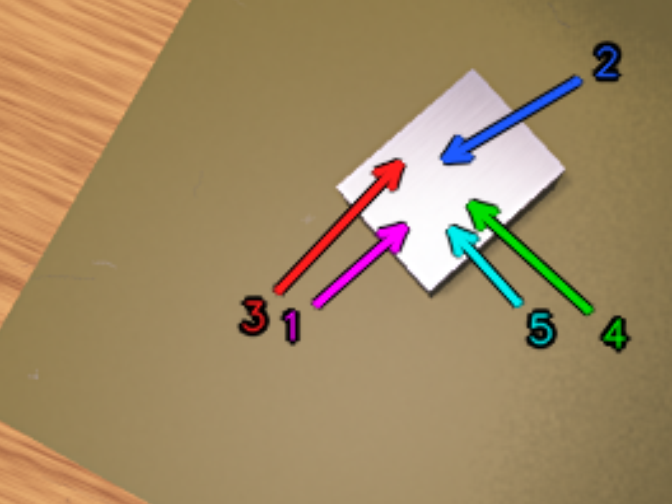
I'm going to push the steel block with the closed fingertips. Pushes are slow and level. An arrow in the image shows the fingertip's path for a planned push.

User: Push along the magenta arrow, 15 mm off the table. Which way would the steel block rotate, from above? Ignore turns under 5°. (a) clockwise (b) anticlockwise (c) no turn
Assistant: c
